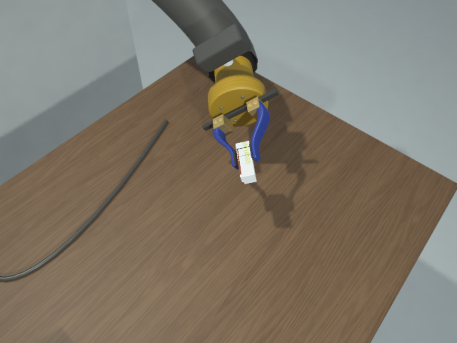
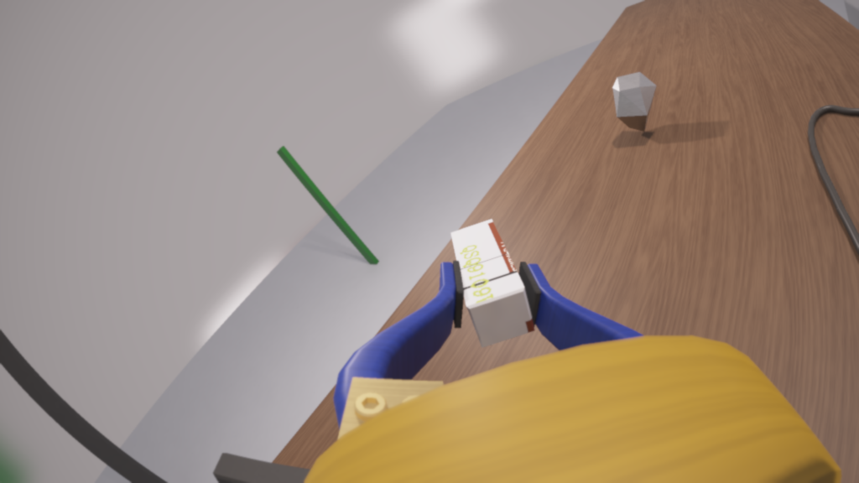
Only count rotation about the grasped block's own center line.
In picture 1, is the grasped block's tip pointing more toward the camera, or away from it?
Toward

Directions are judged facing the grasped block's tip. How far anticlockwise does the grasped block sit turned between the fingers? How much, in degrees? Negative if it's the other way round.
-21

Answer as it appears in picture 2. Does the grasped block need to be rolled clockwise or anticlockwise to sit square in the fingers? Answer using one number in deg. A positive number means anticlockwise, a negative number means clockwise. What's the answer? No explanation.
-21

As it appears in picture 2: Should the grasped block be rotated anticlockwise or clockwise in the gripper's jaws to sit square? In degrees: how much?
21° clockwise

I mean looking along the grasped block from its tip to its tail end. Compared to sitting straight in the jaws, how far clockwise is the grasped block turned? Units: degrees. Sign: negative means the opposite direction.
21
